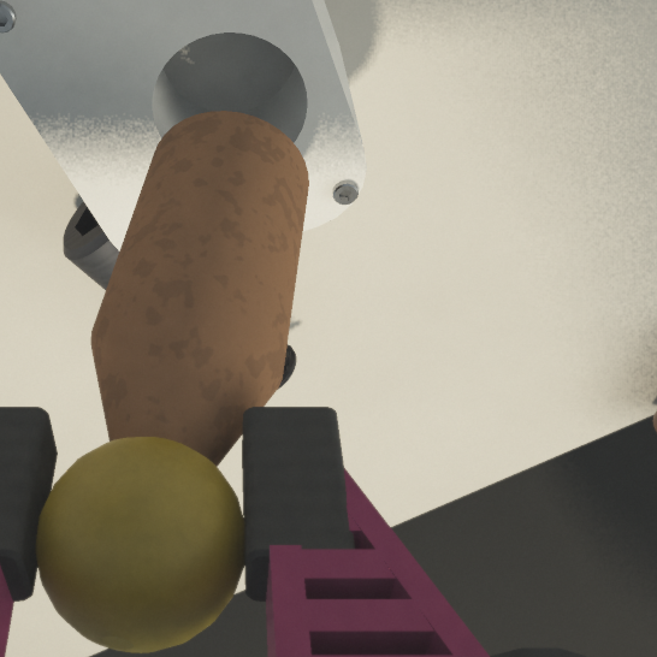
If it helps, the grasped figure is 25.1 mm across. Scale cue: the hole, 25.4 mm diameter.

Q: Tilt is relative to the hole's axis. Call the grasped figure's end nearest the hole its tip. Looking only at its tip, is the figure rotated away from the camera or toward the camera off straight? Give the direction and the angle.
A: Toward the camera, 4°

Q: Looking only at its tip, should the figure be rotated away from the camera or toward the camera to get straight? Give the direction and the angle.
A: Away from the camera, 4°

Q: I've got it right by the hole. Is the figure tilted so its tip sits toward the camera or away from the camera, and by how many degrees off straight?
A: Tip toward the camera, 4°

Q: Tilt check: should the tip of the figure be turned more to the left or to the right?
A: left

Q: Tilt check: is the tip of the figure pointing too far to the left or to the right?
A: right

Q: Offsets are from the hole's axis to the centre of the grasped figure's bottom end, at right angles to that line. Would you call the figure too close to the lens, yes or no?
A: No

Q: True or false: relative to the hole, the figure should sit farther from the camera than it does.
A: False

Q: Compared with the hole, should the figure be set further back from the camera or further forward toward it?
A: Further forward
